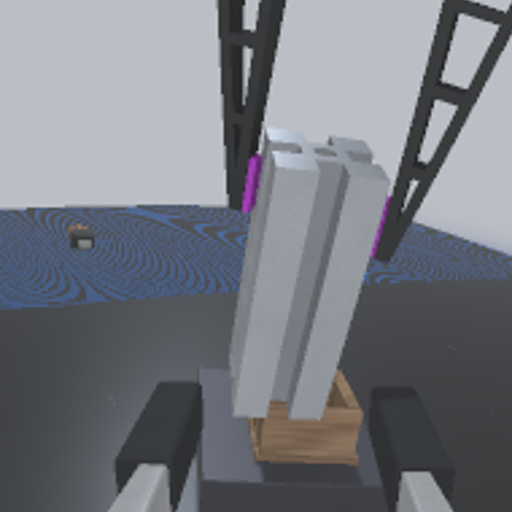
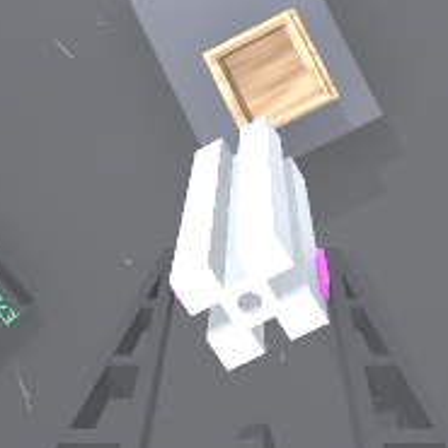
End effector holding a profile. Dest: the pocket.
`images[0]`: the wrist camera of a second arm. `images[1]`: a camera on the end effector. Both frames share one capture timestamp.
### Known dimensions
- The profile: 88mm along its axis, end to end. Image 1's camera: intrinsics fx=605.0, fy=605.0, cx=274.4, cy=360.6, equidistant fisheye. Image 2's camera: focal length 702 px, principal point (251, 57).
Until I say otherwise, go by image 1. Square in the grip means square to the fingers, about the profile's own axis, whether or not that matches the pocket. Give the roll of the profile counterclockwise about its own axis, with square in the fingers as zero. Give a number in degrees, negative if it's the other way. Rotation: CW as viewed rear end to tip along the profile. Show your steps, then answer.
Across its tip, its midline runs from (230, 385) to (314, 389)
Square in the fingers, that would run from (235, 371) to (312, 403)
So it's rolled about 29° counterclockwise
Answer: +29
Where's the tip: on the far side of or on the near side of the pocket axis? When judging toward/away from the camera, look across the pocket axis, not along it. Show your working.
Tip at (273, 387), pocket at (307, 387)
Gap along the axis ≈ 12.7 mm
Pushed straight in, it lands at (268, 418)
Its miss has a component of 36.7 px to the near side
Scale that way ≈ 1.16 px/mm
Offset = 36.7 / 1.16 = 31.6 mm
Answer: near side
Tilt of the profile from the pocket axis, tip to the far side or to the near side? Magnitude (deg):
far side, 17°
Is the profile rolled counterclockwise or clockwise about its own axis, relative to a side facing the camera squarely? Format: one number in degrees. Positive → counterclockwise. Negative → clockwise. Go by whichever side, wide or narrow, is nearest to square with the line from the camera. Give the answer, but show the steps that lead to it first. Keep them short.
Across its tip, its midline runs from (230, 385) to (314, 389)
Square to the camera, that would run from (231, 378) to (314, 396)
So it's rolled about 14° counterclockwise
Answer: +14
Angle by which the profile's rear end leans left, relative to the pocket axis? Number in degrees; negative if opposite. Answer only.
-4
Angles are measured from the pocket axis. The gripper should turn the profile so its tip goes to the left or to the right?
So the tip goes to the right.
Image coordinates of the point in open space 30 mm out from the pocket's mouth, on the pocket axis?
(318, 318)
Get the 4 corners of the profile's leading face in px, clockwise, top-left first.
(229, 357), (308, 361), (320, 419), (233, 416)
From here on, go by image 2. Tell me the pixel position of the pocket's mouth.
(265, 75)
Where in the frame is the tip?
(250, 165)
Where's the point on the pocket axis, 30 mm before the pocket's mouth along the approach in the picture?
(255, 76)
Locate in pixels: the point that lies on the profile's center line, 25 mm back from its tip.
(250, 194)
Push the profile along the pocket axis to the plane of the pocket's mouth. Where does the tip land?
(255, 161)
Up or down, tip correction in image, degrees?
Down 15°
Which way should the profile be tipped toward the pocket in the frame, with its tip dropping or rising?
dropping
